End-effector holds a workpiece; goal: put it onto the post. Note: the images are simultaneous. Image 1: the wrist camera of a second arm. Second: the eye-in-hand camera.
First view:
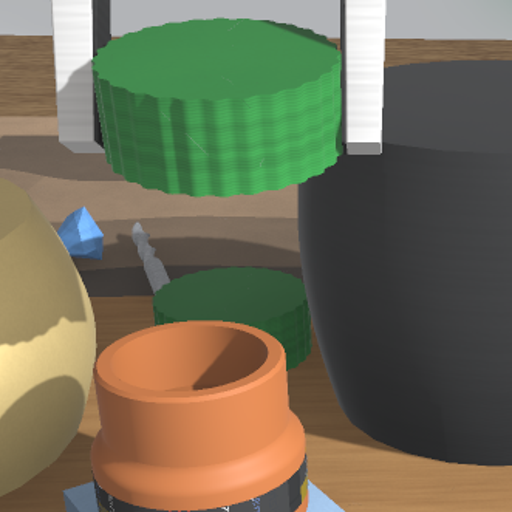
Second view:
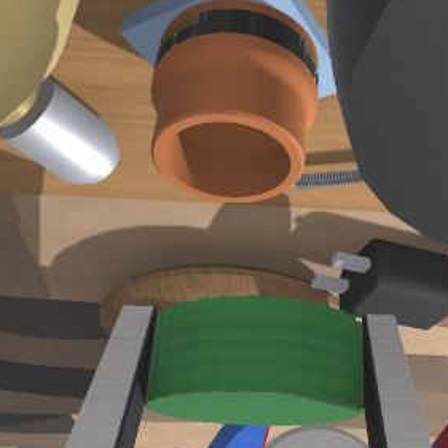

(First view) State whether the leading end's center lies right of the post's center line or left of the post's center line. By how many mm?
Right, 11 mm
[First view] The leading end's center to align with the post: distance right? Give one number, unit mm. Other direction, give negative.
-11
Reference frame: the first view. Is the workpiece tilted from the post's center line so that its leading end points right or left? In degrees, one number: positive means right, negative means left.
0.8
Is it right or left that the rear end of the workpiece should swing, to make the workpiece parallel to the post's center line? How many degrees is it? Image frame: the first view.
Right, 0.8°
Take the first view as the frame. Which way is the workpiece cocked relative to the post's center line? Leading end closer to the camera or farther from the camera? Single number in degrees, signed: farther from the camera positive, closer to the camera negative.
7.4
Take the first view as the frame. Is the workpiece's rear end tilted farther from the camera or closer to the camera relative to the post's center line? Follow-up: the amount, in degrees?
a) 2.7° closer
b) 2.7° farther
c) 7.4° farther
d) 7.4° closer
d
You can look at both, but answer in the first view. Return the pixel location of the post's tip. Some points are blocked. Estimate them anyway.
(190, 356)
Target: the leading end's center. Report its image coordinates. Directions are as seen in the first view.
(226, 146)
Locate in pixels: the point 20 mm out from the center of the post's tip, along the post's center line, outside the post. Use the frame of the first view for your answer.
(180, 266)
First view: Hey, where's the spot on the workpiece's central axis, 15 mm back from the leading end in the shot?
(219, 70)
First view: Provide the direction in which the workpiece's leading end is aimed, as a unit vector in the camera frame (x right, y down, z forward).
[-0.02, 0.82, 0.58]
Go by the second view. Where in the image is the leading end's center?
(260, 327)
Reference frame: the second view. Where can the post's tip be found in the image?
(228, 162)
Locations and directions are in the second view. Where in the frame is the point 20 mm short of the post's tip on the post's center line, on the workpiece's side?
(220, 229)
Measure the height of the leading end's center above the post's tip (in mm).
44 mm
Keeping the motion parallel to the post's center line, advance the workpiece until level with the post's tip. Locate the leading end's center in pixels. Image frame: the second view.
(271, 165)
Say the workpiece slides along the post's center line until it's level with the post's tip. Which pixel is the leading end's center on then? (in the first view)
(243, 356)
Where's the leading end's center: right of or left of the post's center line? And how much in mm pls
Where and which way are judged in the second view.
Right, 11 mm
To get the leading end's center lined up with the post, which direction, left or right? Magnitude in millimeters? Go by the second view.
Left, 11 mm
